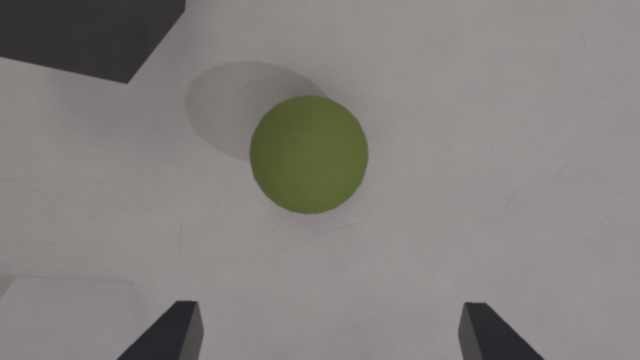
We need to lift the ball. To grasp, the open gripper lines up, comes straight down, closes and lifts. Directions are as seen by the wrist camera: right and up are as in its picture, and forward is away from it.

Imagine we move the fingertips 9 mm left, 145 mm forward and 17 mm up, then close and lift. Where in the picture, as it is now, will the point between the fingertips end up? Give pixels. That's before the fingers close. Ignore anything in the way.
(308, 212)

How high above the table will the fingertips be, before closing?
46 mm

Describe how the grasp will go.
It slips out as the fingers close.

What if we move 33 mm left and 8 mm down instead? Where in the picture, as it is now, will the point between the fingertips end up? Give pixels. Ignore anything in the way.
(200, 347)

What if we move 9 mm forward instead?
(329, 307)

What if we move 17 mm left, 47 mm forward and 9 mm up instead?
(277, 254)
